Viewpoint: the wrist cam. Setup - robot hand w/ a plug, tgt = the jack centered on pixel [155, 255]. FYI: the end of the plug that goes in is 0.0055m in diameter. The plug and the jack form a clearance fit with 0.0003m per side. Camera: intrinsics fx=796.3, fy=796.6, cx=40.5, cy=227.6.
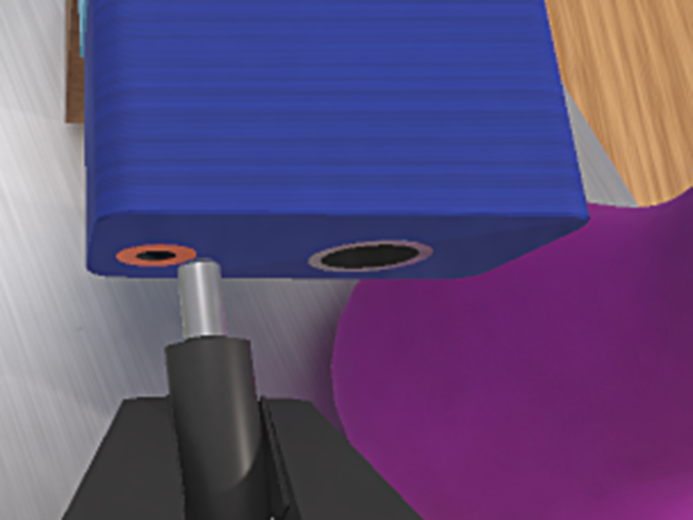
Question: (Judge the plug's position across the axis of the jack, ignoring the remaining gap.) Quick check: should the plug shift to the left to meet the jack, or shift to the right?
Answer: It should shift to the left.
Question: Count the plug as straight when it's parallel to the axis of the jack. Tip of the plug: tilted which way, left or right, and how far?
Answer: 3° to the left
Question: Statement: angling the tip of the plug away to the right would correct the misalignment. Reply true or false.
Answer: true
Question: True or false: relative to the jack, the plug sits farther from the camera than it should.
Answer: False
